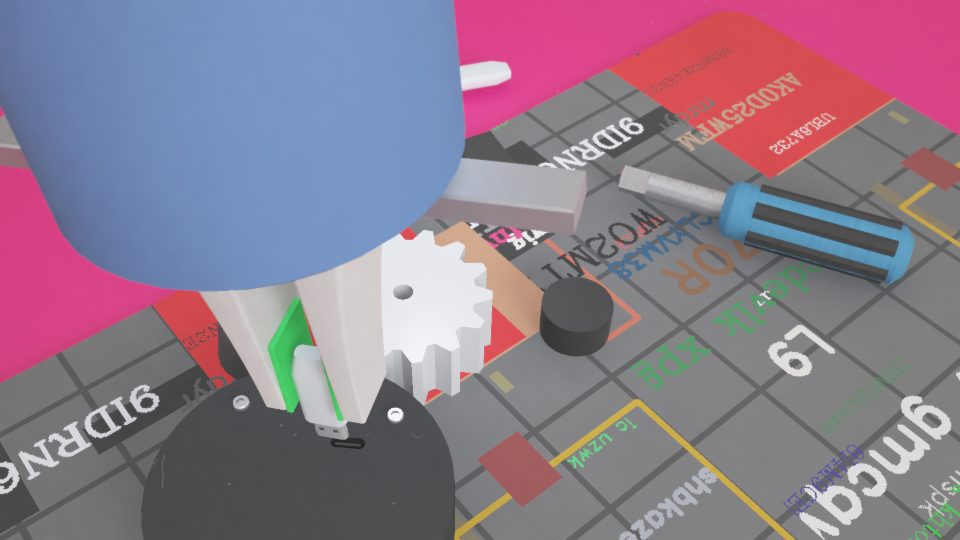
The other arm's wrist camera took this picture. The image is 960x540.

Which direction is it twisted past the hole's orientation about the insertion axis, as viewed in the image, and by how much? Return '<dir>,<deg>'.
clockwise,10
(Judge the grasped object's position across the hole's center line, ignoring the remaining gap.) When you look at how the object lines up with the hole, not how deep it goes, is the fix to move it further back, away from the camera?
Yes
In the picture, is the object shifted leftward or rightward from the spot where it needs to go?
It's shifted leftward.
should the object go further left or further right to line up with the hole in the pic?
further right
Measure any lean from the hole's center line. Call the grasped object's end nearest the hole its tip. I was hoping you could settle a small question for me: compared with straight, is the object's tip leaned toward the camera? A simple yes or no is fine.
Yes
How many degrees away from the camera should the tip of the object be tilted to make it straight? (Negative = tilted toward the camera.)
5°
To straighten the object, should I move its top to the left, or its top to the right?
Top to the right
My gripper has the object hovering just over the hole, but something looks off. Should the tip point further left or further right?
Further left.
